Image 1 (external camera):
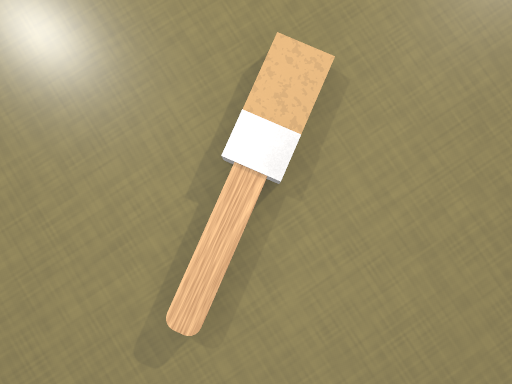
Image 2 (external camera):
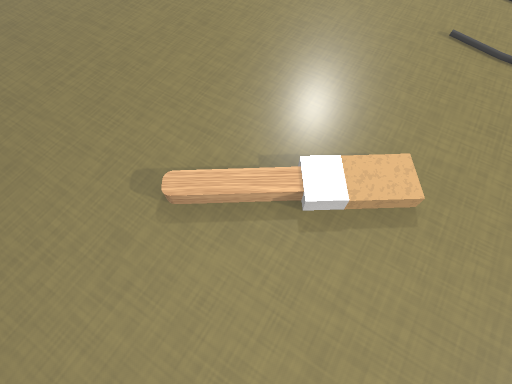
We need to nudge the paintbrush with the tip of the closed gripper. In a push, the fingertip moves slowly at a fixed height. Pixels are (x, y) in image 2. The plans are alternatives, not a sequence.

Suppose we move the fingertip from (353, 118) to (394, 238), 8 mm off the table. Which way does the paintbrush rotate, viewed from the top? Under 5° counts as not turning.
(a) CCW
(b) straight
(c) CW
c

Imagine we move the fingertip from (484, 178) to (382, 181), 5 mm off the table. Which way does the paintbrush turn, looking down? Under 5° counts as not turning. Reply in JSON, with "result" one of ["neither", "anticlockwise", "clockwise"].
{"result": "neither"}

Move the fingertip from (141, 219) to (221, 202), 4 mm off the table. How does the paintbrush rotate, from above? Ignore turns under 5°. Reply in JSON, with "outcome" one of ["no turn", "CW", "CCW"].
{"outcome": "no turn"}

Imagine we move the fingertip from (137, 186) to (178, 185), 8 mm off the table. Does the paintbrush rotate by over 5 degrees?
No.

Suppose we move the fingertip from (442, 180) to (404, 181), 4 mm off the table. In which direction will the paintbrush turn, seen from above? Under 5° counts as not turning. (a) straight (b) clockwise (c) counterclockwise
a

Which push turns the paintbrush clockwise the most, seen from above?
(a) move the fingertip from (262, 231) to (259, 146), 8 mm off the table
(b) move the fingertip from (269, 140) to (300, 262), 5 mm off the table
(a)
